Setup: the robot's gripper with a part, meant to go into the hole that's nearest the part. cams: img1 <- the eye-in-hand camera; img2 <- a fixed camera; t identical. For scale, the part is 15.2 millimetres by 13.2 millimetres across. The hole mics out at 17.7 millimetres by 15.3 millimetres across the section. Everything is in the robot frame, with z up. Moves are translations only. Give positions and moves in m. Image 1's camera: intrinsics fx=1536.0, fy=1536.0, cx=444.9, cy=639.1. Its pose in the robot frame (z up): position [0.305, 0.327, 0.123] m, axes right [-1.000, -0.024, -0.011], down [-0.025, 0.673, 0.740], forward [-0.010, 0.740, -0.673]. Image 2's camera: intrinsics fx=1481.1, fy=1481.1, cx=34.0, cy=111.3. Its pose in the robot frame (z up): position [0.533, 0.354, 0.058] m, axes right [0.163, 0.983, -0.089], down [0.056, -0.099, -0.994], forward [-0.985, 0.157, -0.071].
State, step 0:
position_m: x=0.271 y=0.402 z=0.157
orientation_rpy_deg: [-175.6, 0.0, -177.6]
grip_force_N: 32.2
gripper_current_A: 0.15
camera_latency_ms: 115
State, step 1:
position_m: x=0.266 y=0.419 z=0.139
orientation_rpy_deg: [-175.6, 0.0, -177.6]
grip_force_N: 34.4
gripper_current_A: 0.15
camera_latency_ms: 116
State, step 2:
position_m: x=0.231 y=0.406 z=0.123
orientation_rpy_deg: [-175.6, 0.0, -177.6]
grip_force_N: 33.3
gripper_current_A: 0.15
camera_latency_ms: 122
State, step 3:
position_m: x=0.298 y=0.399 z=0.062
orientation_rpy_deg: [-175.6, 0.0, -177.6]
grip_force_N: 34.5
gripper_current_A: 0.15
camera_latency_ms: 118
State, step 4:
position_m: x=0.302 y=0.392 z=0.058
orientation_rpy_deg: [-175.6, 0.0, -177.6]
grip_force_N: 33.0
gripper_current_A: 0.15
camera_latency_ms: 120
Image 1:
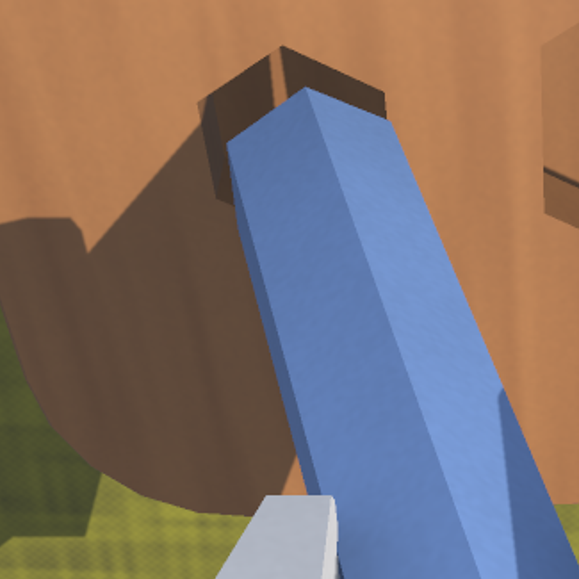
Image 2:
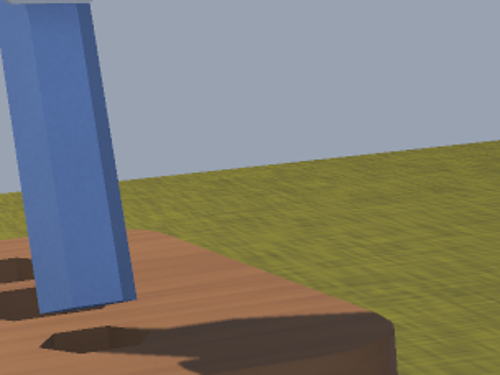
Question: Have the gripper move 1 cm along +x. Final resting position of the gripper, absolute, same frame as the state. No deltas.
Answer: x=0.312 y=0.392 z=0.058
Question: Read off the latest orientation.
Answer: [-175.6, 0.0, -177.6]
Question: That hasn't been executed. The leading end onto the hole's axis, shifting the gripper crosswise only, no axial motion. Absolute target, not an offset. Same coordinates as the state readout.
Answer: x=0.304 y=0.392 z=0.058
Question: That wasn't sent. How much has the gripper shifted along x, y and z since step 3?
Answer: x=0.004 y=-0.007 z=-0.004
